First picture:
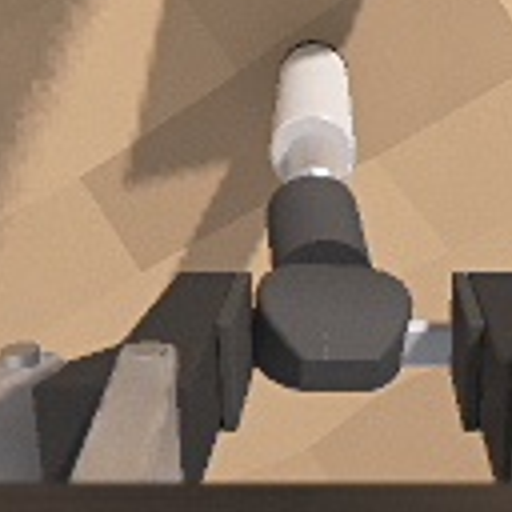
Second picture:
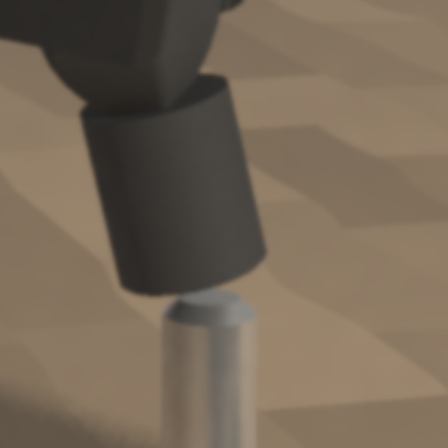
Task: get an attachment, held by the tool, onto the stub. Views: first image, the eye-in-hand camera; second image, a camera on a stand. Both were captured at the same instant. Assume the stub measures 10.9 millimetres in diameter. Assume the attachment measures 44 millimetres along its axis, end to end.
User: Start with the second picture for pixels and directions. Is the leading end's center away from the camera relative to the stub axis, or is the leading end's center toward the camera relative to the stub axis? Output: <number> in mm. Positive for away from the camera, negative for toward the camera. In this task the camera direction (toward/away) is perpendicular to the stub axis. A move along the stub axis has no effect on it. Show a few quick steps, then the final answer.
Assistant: The second picture: leading end at (193, 268), stub at (209, 296)
The first picture: leading end at (311, 213), stub at (311, 197)
Let g be the gap along the axis, d the offset away from the second picture's camera, and s the offset to the right in the second picture
s ≈ -1.8 mm
In the second picture it looks 3.1 mm out along the axis: 0.96 g + 0.28 d = 3.1
In the first picture it looks 0.1 mm across the axis (right is positive): -0.97 d - 0.24 s = 0.1
Solving: g = 3.1 mm, d = 0.3 mm
=> +0.3

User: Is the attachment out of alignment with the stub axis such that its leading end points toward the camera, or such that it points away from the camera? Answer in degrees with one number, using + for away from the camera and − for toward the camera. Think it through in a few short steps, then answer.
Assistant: If it were straight, the attachment would be seen about 75° from end-on
It's seen about 72° from end-on
Its tail end leans 75 - 72 = 3° toward the camera, so its leading end points away from the camera
=> +3

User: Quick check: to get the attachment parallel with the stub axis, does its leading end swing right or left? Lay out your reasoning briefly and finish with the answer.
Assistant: Leading end at (193, 268)
20 mm back along its center line: (154, 103)
If it were straight, that would be at (193, 97)
The difference has a component of 38.7 px left
At about 8.85 px/mm, that's 38.7 / 8.85 = 4.4 mm
Its tail end leans asin(4.4 / 20) = 13° that way, so its leading end points right
=> Left
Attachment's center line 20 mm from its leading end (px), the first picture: (322, 278)
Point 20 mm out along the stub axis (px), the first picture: (311, 240)
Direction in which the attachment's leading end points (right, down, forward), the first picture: [-0.14, -0.63, 0.77]
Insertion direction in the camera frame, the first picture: [-0.04, -0.46, 0.89]
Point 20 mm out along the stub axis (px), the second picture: (209, 125)
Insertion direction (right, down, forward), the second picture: [0.01, 0.99, 0.16]
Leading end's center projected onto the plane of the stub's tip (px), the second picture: (193, 295)
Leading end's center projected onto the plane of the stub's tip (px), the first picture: (312, 206)

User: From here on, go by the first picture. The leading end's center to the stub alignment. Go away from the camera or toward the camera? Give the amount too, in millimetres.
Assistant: 1.8 mm toward

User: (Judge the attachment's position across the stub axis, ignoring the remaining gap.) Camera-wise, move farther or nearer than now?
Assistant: Nearer
